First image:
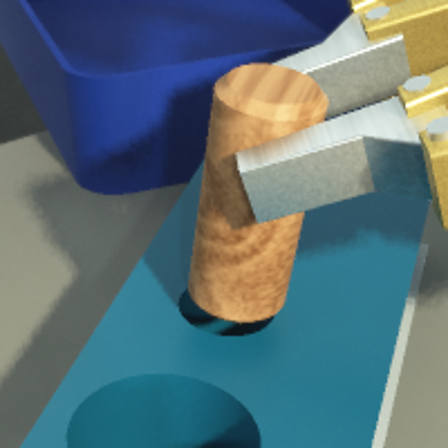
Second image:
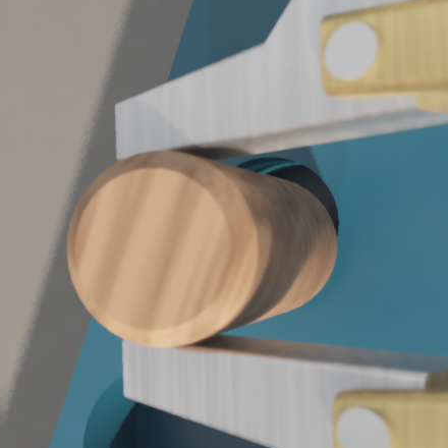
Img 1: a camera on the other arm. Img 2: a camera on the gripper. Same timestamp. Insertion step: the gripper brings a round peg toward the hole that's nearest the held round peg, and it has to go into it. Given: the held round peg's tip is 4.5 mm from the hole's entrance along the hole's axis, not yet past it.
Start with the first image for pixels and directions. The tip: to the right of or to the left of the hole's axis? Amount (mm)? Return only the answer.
Right, 2 mm
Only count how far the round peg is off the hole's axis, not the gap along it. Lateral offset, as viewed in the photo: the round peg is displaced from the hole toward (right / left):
Right
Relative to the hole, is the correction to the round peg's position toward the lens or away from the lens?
Away from the lens
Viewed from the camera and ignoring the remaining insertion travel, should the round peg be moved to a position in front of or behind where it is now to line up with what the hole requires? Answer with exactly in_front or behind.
behind
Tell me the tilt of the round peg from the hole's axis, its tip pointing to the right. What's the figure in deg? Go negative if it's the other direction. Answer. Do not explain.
-2.6
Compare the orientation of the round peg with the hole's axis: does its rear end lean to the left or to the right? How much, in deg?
Right, 2.6°
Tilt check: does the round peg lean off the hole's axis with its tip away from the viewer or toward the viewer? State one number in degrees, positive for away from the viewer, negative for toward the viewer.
0.0
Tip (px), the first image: (235, 298)
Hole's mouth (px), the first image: (226, 306)
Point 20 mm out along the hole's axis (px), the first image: (235, 227)
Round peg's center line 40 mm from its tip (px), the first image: (266, 124)
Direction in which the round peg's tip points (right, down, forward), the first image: [-0.10, 0.74, 0.67]
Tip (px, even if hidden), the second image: (264, 245)
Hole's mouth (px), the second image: (265, 224)
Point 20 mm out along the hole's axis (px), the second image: (222, 221)
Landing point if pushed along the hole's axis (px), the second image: (273, 245)
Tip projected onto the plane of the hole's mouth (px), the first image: (233, 315)
